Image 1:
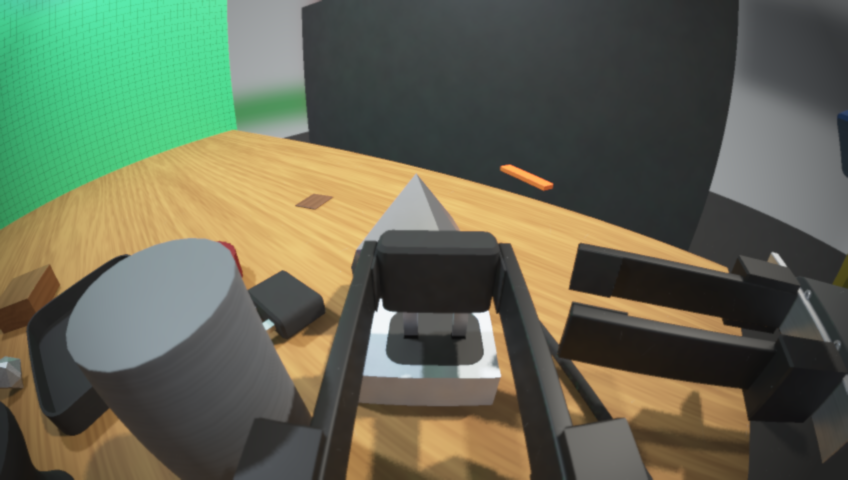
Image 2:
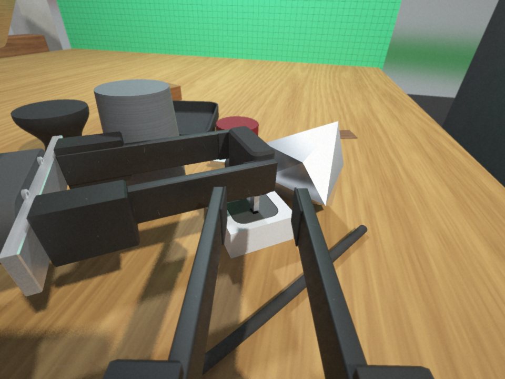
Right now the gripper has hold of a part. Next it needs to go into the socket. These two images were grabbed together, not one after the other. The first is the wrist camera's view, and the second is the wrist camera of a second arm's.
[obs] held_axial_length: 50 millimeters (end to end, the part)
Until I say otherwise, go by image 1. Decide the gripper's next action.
It's lined up and straight, so guide it straight in.
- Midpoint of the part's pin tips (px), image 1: [434, 333]
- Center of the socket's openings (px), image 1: [434, 336]
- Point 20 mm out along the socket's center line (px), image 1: [436, 304]
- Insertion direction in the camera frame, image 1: [-0.01, 0.86, 0.51]
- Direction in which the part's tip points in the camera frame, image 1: [-0.01, 0.86, 0.51]
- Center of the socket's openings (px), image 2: [248, 202]
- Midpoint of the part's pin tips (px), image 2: [248, 200]
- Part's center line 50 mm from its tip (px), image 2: [250, 138]
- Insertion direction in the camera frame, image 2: [-0.03, 0.83, 0.55]
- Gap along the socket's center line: 1.9 mm
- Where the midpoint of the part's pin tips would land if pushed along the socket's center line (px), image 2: [248, 202]
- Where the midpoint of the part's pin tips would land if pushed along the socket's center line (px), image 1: [434, 335]
